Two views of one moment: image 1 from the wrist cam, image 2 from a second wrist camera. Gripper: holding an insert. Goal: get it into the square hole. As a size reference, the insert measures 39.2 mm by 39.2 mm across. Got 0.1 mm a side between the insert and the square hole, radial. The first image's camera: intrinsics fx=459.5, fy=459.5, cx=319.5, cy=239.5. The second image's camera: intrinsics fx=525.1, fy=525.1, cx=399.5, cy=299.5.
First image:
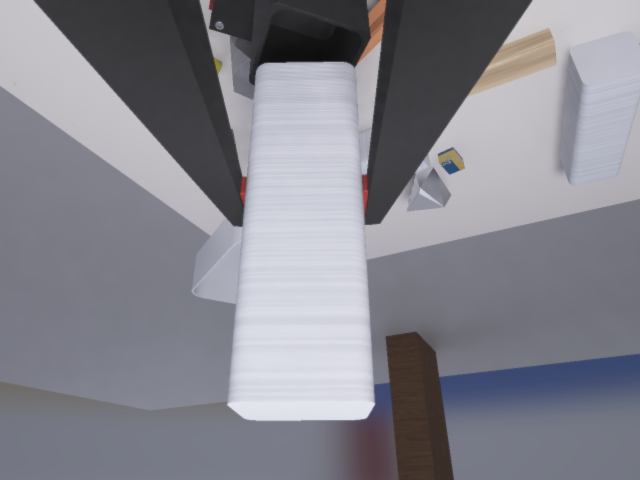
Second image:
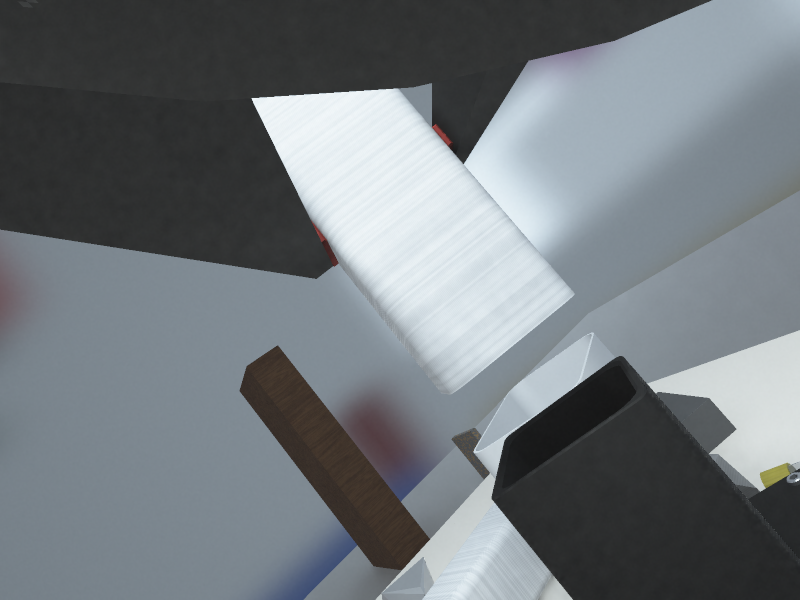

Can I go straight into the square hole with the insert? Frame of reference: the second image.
No. Twist the insert 21 degrees clockwise, as seen from its tail end. Then push it straight in.
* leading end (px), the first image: (307, 100)
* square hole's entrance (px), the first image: (307, 60)
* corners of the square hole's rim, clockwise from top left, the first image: (276, 7), (366, 37), (331, 103), (253, 81)
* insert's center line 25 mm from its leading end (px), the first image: (306, 147)
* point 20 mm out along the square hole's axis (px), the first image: (307, 92)
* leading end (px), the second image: (501, 347)
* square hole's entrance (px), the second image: (562, 419)
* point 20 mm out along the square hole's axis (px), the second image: (512, 360)
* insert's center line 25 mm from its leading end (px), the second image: (442, 276)
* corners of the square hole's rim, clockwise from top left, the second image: (509, 436), (615, 359), (637, 395), (497, 493)
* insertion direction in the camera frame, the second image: [0.63, 0.77, -0.11]
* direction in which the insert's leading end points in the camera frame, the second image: [0.62, 0.77, -0.13]
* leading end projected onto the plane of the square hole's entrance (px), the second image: (562, 419)
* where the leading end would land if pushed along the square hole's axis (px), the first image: (306, 60)
